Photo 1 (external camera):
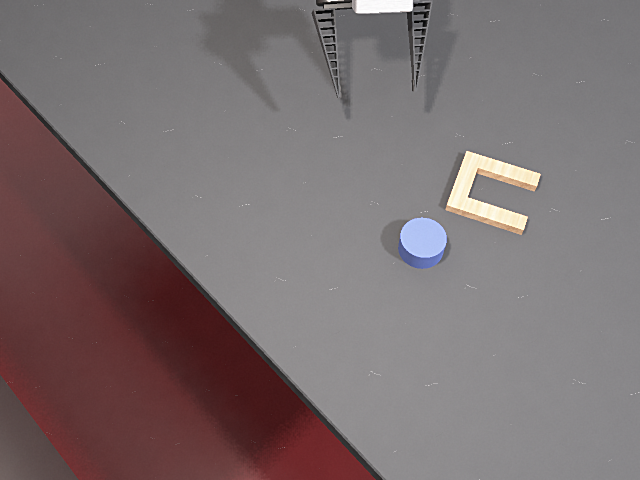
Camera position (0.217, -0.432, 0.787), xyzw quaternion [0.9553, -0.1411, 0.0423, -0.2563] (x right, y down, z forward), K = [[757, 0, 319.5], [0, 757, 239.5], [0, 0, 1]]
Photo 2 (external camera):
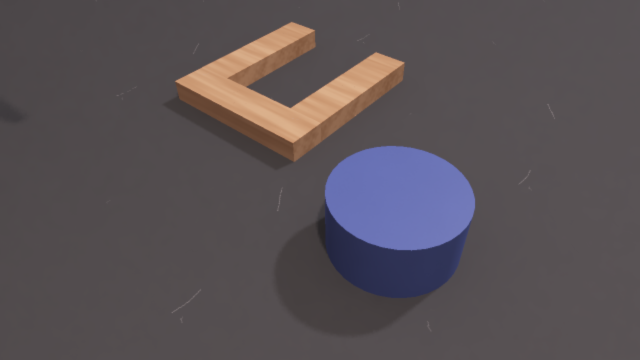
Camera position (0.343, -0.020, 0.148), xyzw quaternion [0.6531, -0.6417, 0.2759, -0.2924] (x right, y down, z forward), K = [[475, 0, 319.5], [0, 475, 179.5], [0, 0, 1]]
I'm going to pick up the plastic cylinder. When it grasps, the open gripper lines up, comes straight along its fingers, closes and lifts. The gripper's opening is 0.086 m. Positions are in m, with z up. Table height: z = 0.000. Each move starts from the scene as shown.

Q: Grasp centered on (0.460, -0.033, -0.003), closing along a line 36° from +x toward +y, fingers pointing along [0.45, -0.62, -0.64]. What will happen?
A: A finger hits the table on the way in.

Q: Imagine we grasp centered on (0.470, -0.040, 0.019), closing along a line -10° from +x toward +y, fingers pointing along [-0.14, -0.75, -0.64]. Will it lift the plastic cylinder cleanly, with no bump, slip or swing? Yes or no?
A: Yes

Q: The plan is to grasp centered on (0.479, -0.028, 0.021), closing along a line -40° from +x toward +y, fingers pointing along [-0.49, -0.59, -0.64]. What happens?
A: It slips out as the fingers close.

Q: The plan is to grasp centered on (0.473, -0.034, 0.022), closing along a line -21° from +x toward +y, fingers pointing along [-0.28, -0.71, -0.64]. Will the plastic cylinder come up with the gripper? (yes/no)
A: yes

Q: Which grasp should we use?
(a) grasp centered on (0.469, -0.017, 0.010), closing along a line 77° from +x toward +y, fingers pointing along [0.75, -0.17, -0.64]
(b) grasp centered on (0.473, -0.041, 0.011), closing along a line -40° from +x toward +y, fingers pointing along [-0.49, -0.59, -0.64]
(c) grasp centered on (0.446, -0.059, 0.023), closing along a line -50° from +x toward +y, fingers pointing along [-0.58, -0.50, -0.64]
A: (b)

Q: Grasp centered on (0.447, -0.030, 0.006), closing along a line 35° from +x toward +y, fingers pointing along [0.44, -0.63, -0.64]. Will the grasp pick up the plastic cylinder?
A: No
